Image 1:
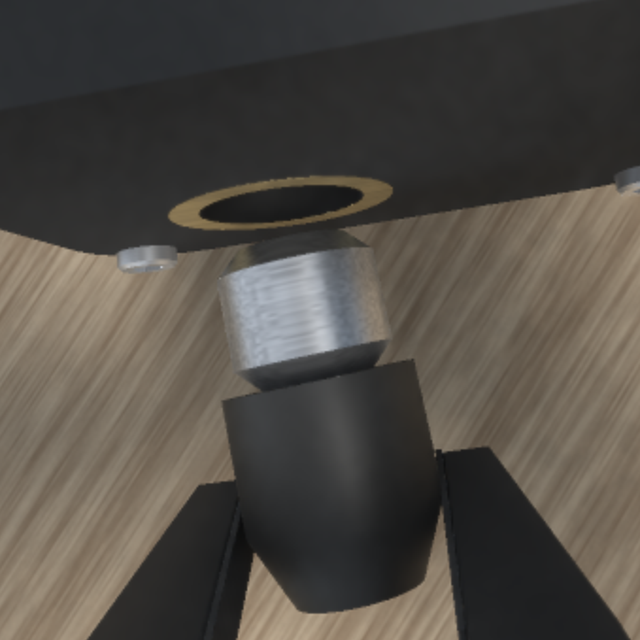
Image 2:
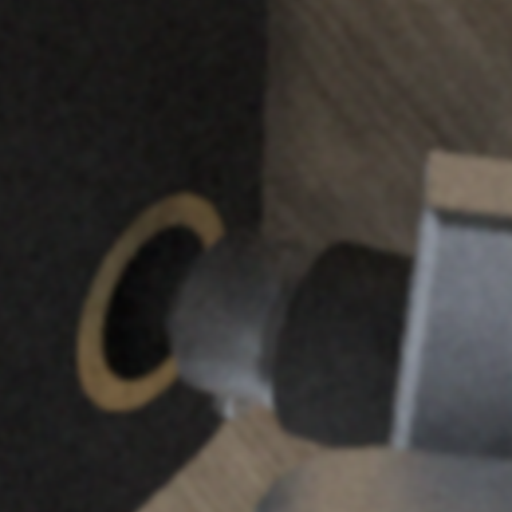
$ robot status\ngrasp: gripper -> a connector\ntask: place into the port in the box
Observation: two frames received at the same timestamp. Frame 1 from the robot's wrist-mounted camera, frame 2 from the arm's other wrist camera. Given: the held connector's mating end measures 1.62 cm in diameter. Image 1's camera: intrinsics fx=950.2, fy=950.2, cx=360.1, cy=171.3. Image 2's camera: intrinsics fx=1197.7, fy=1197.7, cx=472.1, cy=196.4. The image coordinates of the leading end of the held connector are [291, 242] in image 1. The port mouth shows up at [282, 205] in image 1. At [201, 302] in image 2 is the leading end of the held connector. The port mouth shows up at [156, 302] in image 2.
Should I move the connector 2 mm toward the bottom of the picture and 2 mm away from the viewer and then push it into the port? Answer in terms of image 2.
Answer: Not yet. That move goes the wrong way. Tilt the connector's tail end 5 deg toward the bottom of the picture, pivoting on its leading end. Shift the connector 2 mm toward the bottom of the picture and 2 mm toward the viewer. Then push it straight in.
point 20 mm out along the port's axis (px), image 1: [305, 408]
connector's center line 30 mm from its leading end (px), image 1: [351, 545]
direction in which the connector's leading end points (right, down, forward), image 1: [-0.21, -0.96, 0.19]
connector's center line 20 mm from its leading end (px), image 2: [379, 353]
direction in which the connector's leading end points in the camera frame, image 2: [-0.92, -0.21, 0.32]
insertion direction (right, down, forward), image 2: [-0.90, -0.30, 0.33]
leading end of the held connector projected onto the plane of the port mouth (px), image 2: [173, 291]
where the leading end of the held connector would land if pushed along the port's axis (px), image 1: [287, 209]
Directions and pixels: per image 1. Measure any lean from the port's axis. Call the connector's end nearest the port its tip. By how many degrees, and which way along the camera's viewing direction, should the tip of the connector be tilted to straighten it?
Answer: 2° away from the camera
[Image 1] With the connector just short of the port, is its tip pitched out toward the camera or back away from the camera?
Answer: Out toward the camera
